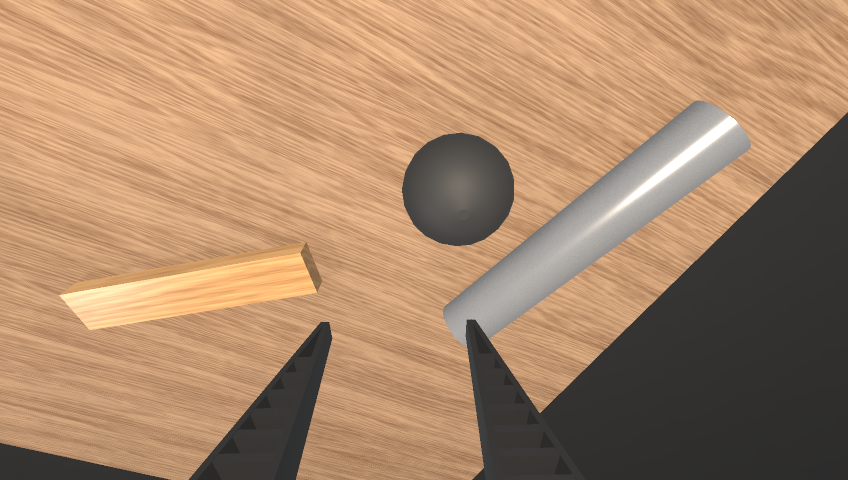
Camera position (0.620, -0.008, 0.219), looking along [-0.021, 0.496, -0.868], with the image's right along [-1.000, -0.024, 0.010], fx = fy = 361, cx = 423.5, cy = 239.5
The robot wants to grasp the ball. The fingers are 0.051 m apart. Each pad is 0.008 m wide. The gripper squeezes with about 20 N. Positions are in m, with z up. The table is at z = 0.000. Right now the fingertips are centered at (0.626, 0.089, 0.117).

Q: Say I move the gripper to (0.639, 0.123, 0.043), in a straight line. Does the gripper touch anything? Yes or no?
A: No

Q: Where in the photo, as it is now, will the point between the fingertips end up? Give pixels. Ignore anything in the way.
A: (383, 283)

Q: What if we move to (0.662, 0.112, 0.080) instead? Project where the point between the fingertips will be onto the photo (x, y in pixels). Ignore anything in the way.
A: (330, 310)

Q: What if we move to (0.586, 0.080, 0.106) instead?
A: (500, 294)
